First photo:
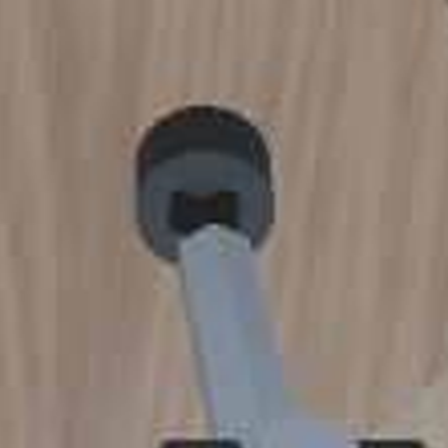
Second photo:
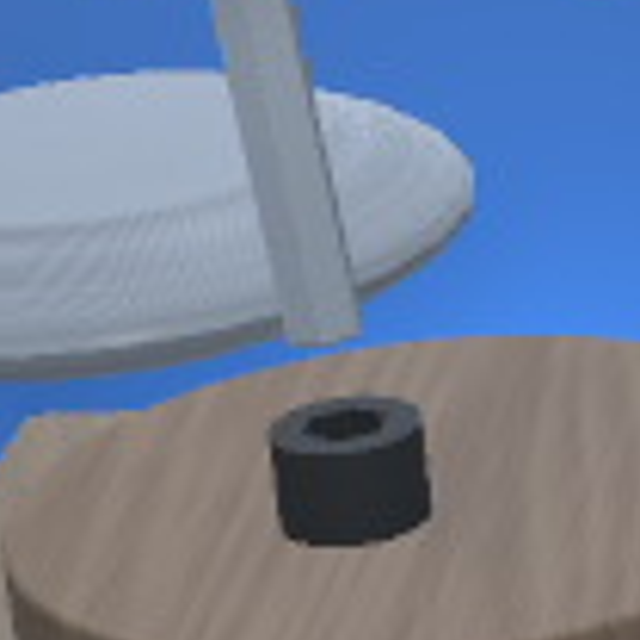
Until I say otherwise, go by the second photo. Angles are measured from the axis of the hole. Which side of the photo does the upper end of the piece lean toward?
The left.
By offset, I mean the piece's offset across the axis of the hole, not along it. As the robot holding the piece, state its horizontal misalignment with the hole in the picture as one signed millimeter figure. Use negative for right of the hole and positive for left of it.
+1 mm
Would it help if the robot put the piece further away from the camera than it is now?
Yes
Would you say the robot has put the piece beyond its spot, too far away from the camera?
No
